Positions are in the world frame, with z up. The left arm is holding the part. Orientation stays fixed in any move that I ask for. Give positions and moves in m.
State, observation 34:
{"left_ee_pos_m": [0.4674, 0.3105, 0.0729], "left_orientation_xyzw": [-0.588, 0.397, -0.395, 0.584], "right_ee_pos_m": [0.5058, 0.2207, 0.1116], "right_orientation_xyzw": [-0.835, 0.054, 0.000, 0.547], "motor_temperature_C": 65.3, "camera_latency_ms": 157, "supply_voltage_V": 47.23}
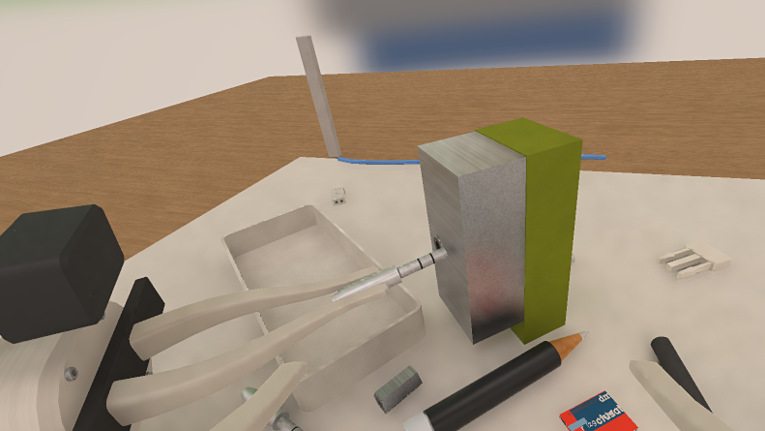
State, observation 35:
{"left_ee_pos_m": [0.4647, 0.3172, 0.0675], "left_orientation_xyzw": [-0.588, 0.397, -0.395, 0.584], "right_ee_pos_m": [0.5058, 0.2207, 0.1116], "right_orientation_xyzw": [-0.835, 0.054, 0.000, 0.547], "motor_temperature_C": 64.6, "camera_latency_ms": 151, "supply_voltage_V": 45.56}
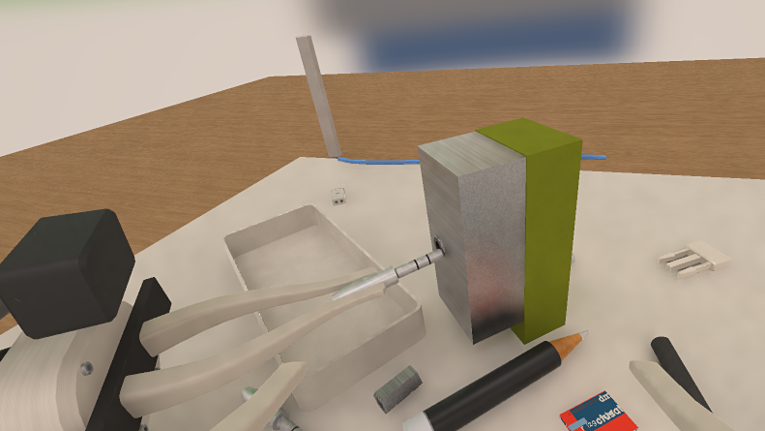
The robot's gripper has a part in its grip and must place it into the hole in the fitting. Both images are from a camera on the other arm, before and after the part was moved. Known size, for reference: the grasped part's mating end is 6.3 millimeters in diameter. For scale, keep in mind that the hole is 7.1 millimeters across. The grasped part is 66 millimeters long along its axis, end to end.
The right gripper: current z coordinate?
0.1116
